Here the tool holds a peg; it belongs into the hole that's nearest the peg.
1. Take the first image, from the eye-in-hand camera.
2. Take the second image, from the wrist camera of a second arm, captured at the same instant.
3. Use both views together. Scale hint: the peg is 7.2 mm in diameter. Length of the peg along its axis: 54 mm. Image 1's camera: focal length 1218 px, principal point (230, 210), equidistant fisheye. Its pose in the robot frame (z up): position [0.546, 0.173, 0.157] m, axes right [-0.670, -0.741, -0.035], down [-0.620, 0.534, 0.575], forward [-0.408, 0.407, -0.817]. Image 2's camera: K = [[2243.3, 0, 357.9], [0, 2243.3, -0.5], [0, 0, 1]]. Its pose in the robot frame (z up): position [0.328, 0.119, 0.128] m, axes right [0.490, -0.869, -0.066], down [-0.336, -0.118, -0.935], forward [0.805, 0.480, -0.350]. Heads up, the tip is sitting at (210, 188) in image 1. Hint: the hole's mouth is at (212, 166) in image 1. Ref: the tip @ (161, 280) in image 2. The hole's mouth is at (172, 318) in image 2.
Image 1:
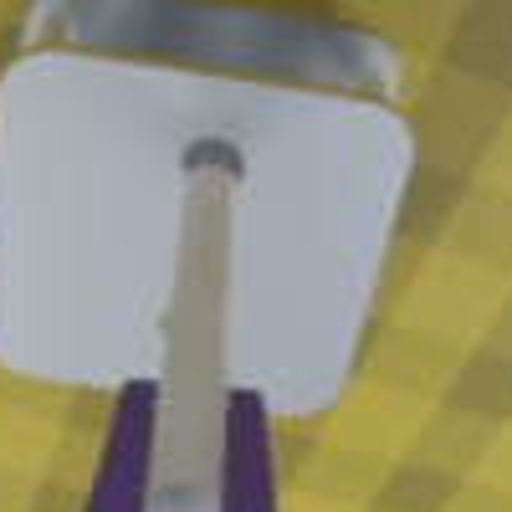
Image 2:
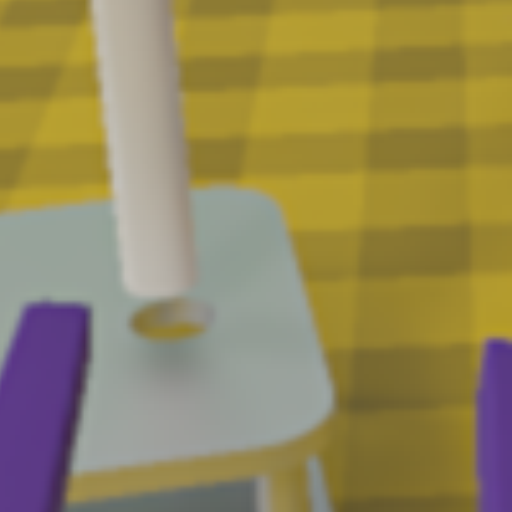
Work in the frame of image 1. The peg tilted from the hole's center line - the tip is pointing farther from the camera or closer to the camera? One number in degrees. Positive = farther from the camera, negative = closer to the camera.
0.1
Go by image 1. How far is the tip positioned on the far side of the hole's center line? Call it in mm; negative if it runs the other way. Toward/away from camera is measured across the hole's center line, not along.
0.7
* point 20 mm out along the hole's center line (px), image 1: (204, 258)
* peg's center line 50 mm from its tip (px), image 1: (185, 477)
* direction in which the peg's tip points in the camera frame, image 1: [0.03, -0.57, 0.82]
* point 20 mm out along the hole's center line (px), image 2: (152, 132)
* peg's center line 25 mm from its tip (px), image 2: (136, 41)
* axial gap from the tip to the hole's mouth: 4.4 mm
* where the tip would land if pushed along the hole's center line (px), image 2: (166, 320)
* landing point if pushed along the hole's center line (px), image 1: (211, 170)
